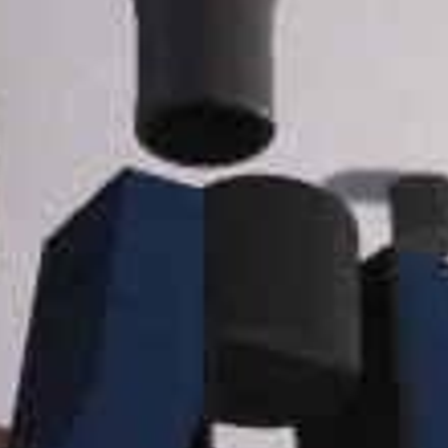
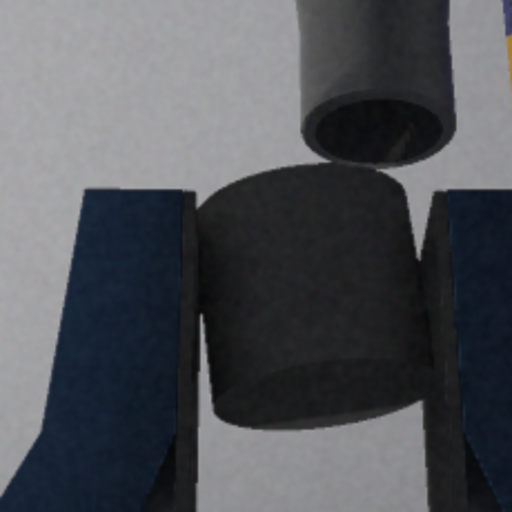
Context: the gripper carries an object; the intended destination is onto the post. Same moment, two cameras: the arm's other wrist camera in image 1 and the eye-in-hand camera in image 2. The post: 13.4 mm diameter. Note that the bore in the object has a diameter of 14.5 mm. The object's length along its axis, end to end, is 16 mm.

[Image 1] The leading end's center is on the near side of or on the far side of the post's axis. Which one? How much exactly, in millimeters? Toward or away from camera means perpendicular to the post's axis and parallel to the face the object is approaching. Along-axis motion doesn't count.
Far side, 4.4 mm
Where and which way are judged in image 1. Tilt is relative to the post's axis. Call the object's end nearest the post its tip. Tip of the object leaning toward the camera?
No
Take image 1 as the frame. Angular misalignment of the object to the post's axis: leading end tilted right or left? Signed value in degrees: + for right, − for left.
+4
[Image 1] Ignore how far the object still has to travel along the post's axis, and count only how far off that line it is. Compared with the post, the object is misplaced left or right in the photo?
Right
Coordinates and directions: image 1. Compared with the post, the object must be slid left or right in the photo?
Left
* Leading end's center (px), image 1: [264, 229]
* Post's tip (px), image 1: [205, 134]
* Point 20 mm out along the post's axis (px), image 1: [205, 329]
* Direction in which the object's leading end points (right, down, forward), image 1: [0.06, -0.78, 0.62]
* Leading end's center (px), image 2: [299, 208]
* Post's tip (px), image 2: [378, 132]
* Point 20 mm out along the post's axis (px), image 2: [388, 348]
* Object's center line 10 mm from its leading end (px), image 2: [315, 322]
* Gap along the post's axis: 7.9 mm
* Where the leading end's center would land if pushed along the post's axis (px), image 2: [297, 127]
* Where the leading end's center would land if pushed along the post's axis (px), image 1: [262, 157]
